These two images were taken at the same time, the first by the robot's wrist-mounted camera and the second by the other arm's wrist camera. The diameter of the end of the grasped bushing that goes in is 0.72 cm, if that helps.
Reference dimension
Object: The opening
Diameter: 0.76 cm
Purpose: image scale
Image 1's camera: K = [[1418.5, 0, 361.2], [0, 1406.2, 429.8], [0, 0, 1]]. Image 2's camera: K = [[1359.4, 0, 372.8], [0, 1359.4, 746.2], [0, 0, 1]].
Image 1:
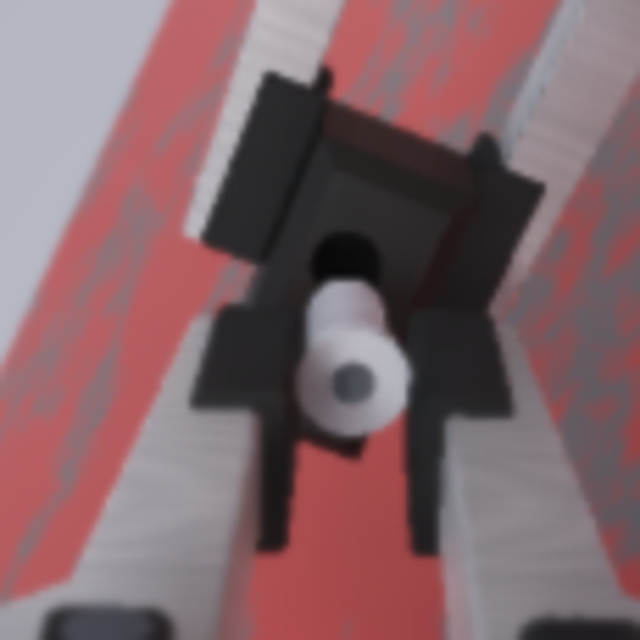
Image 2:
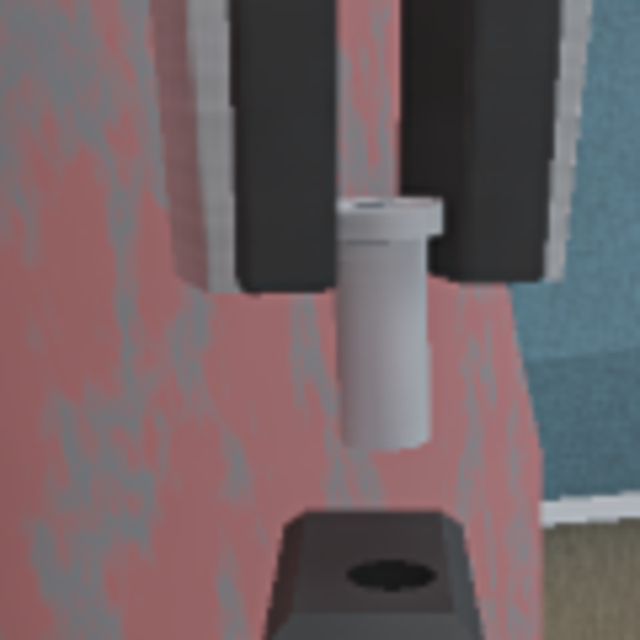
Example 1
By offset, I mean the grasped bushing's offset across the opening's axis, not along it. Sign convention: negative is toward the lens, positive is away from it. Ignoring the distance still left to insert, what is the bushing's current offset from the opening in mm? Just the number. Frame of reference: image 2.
1.5
